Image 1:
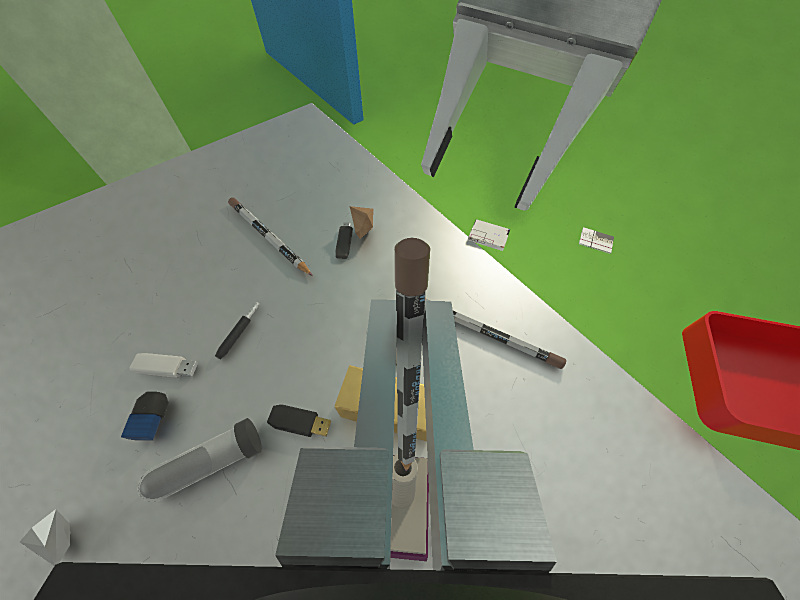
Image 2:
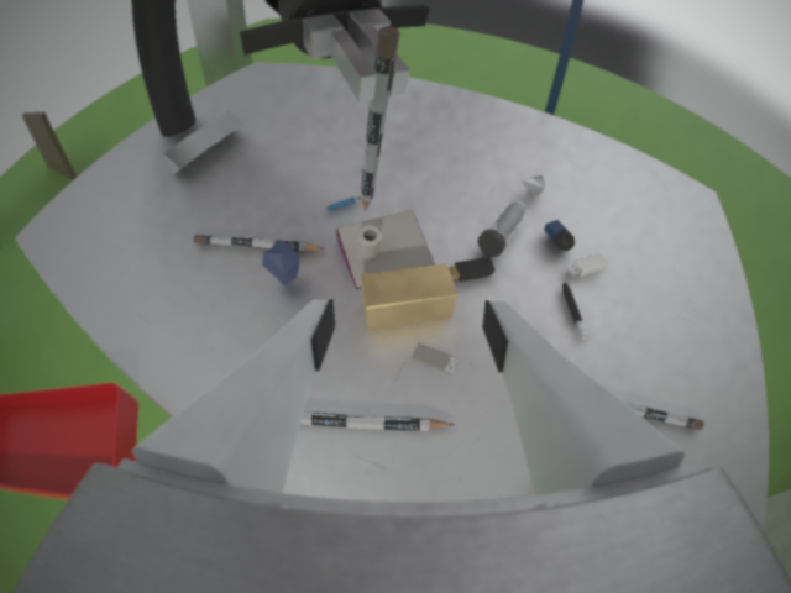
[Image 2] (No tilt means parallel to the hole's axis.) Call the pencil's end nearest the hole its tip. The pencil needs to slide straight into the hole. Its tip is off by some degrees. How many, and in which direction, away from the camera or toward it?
3.9 degrees, toward the camera.

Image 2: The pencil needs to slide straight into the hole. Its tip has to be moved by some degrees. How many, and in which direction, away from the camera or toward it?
3.9 degrees, away from the camera.

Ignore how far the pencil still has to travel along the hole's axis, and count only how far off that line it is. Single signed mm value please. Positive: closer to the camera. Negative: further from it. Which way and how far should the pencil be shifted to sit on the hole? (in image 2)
9.1

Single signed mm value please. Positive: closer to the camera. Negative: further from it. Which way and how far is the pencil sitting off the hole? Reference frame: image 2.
-9.1

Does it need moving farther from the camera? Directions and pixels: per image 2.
No.

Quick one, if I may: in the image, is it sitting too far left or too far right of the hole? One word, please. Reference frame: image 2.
left

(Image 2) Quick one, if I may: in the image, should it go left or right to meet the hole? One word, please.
right

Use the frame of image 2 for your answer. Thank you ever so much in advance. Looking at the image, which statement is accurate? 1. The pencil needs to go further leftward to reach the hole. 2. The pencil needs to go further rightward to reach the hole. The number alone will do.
2
